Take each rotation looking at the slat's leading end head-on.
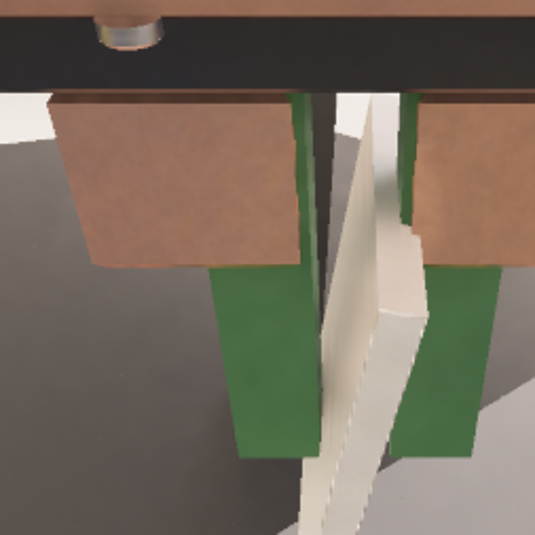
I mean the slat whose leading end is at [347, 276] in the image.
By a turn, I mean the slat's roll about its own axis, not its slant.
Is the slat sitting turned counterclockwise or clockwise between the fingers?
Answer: counterclockwise
